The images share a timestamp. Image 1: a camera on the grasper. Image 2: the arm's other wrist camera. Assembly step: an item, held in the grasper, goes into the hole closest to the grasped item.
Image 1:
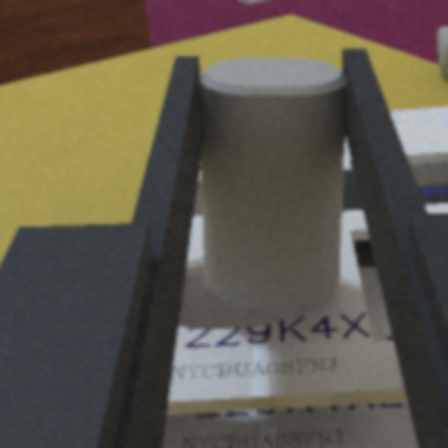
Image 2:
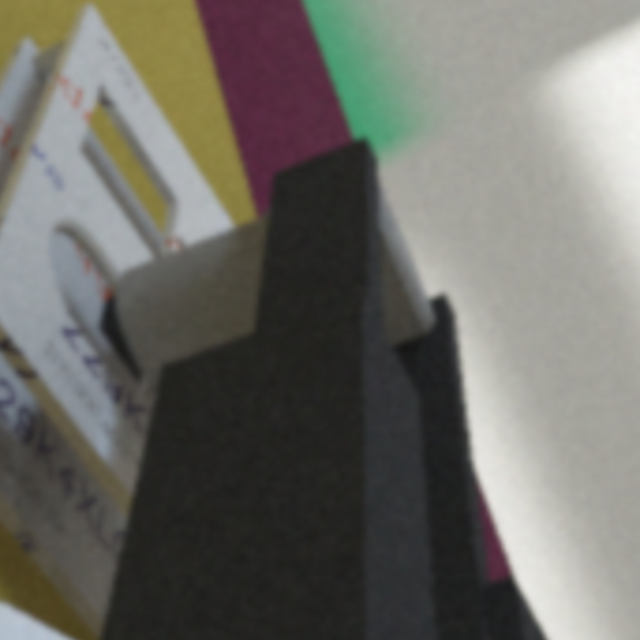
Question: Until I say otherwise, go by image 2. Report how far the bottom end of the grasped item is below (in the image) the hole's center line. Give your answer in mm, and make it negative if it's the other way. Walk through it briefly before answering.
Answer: Tip at (149, 348), hole at (106, 307)
Gap along the axis ≈ 3.4 mm
Pushed straight in, it lands at (130, 356)
Its miss has a component of 55.2 px down in the image
Scale that way ≈ 6.53 px/mm
Offset = 55.2 / 6.53 = 8.5 mm
Answer: 8.5

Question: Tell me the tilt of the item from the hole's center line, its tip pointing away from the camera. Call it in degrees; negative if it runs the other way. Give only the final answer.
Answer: -4
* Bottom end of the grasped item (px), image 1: (271, 280)
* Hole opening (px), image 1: (233, 287)
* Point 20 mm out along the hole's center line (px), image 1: (222, 197)
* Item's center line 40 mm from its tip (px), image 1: (272, 82)
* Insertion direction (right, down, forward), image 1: [0.11, 0.95, 0.29]
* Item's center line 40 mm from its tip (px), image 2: (392, 255)
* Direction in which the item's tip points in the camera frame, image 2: [-0.92, 0.37, 0.13]
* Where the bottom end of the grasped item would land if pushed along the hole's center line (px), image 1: (273, 295)
